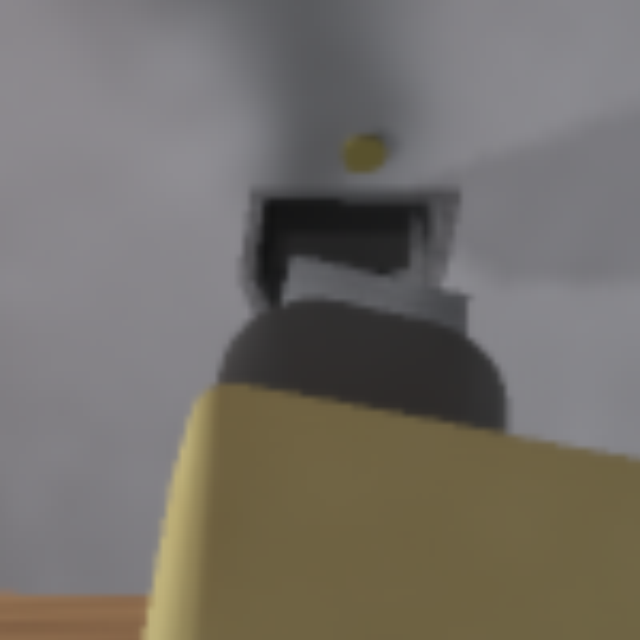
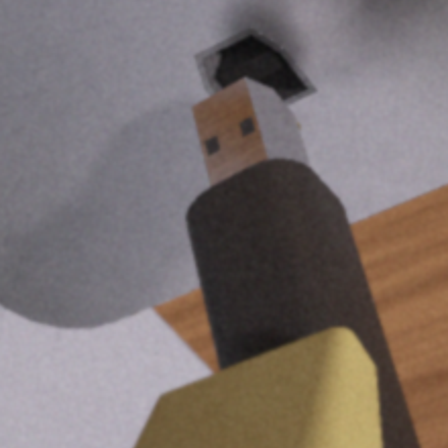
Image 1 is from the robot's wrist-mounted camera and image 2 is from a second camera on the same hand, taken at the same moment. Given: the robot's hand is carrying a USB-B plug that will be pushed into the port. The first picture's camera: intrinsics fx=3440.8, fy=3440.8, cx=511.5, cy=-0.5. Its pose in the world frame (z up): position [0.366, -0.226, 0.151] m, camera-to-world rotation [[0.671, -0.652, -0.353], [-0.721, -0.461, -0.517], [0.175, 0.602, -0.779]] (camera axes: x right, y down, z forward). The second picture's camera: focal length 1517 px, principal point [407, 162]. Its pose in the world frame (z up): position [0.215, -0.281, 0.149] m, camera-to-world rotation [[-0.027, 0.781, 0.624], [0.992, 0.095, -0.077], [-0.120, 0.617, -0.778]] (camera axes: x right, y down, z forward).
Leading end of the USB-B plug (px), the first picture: [361, 348]
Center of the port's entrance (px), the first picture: [345, 263]
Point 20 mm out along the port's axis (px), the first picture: [411, 585]
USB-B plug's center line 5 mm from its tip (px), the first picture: [357, 390]
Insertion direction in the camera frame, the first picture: [-0.17, -0.60, 0.78]
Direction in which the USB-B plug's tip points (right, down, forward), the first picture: [0.00, -0.26, 0.97]
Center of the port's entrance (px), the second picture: [250, 76]
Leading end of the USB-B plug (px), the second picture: [237, 111]
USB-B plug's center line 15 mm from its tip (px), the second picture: [272, 237]
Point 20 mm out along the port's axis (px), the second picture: [202, 213]
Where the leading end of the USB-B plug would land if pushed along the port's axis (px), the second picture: [250, 75]
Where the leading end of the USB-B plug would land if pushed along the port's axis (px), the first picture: [344, 263]
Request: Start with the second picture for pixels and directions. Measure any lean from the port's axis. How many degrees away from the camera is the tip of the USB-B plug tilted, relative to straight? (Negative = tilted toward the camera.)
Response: -3.2°
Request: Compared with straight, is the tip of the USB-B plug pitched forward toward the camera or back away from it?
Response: The tip is pitched forward toward the camera.
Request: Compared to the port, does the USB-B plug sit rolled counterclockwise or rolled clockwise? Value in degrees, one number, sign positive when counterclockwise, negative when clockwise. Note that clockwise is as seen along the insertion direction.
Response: -6.6
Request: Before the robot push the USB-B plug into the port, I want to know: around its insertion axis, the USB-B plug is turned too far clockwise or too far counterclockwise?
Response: Too far clockwise
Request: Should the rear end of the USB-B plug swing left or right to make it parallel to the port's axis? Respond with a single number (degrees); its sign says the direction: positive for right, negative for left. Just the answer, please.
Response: -24.6
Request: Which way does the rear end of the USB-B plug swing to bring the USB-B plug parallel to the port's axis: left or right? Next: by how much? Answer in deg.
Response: 24.6° left
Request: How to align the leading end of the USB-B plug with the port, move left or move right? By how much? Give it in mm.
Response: 0.0 mm
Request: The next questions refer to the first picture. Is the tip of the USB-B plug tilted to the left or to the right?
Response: The tip is tilted to the right.
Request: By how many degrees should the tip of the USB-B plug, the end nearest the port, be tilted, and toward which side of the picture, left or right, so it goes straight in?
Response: 6.4° to the left
